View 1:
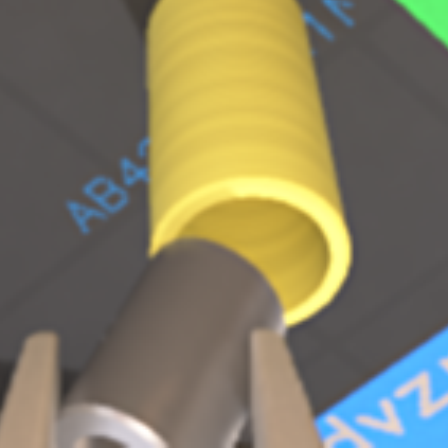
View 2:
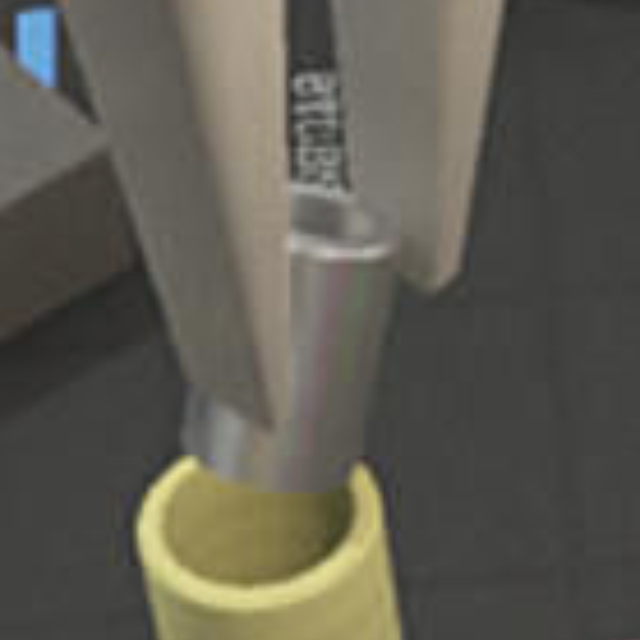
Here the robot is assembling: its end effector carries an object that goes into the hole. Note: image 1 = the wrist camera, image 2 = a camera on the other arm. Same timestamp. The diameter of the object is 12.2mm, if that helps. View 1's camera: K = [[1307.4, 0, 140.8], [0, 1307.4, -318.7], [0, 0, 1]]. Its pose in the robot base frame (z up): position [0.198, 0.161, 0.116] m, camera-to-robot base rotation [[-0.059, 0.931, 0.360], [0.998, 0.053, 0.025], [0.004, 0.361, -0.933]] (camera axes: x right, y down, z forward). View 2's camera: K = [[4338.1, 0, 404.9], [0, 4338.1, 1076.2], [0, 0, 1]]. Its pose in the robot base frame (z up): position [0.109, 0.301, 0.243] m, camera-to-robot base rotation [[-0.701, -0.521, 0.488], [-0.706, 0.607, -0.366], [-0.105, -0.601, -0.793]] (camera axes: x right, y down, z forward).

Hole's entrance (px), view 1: (250, 260)
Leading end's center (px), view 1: (215, 298)
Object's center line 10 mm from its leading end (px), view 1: (163, 395)
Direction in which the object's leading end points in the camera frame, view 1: [0.44, -0.34, 0.83]
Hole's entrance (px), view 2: (258, 515)
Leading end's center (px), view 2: (269, 452)
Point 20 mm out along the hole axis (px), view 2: (217, 300)
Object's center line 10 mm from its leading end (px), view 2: (294, 318)
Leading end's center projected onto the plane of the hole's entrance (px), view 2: (274, 482)
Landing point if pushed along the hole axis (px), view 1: (213, 271)

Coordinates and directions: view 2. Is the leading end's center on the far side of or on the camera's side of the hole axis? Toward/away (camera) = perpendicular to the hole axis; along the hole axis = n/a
Far side

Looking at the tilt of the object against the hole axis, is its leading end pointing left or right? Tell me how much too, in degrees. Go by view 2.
19° left

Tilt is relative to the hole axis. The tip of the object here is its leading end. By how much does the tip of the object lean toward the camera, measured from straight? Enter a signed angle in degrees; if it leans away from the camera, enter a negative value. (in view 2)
19°

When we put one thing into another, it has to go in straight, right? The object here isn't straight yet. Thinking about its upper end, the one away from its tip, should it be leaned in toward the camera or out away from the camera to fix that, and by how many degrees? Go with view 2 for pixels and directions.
In toward the camera, 19 degrees.

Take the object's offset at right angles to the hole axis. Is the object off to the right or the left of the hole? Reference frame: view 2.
It's off to the right.

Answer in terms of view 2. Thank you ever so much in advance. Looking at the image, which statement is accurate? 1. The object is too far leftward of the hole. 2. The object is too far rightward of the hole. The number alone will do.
2
